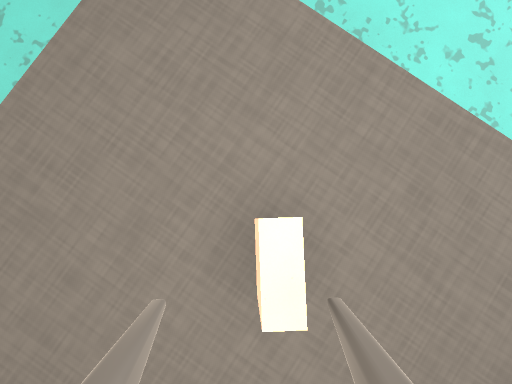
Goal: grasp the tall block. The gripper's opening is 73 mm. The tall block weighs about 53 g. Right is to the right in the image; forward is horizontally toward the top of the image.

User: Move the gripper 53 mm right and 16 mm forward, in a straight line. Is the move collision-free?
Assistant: No

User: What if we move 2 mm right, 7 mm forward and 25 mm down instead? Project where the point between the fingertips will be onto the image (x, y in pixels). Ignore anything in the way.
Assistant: (250, 275)

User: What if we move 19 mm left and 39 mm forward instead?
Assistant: (206, 216)

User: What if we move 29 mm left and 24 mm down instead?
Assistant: (191, 291)

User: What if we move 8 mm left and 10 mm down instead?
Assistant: (230, 297)

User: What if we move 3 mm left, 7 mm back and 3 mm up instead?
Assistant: (239, 319)

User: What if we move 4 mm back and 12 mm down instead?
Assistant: (247, 304)

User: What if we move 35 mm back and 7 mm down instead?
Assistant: (246, 374)

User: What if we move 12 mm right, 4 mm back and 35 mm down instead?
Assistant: (268, 293)
